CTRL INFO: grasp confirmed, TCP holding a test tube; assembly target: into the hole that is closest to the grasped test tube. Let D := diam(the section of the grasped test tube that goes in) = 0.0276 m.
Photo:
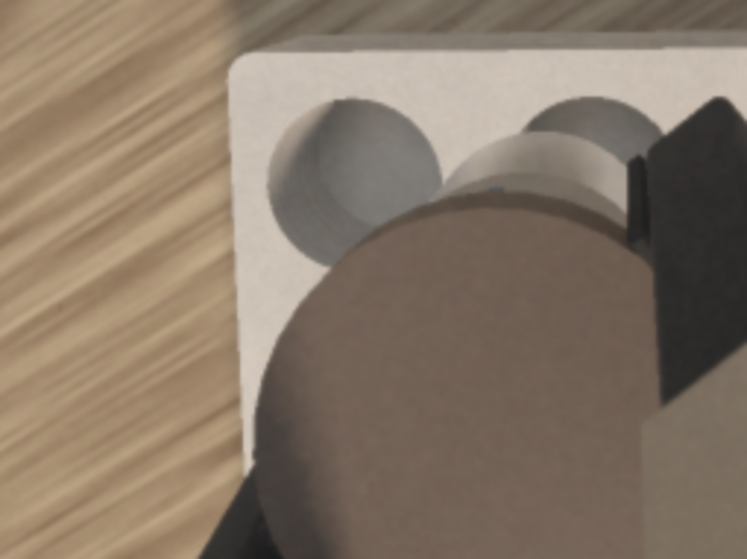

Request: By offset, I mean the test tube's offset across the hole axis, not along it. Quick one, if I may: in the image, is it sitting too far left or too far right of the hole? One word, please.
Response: left

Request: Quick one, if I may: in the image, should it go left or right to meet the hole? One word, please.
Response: right

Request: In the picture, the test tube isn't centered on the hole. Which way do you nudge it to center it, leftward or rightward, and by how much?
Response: Rightward, 2 mm

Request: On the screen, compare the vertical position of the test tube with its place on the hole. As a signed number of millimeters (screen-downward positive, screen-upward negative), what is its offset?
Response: -3 mm

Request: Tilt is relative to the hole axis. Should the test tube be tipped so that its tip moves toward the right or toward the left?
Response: Its tip should move toward the right.

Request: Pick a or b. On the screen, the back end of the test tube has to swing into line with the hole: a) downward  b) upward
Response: a

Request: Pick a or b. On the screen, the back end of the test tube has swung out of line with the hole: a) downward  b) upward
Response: b
